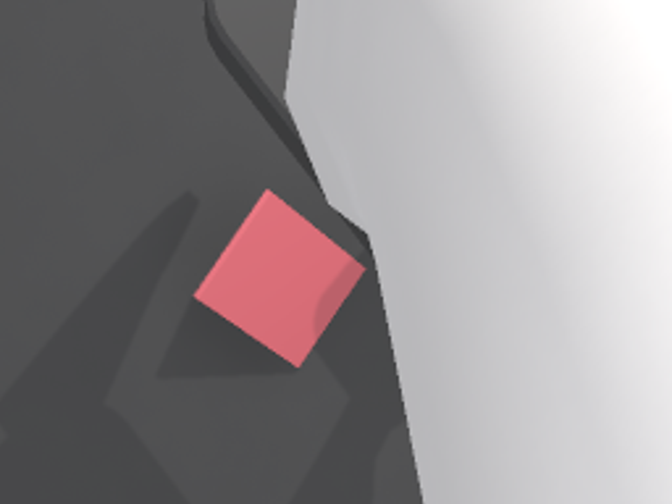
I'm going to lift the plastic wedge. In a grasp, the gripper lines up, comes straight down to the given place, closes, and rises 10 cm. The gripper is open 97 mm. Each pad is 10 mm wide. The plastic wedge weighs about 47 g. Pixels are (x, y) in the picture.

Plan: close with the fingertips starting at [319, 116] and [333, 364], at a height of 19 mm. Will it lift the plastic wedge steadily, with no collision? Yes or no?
No
